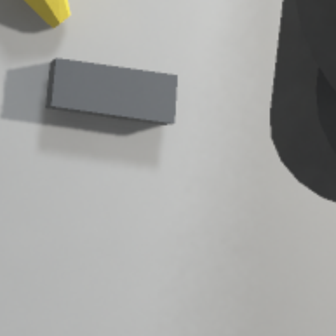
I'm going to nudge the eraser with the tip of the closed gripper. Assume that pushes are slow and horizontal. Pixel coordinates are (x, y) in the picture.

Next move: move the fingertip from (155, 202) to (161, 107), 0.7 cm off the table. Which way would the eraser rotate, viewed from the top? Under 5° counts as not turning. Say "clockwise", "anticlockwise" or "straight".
anticlockwise
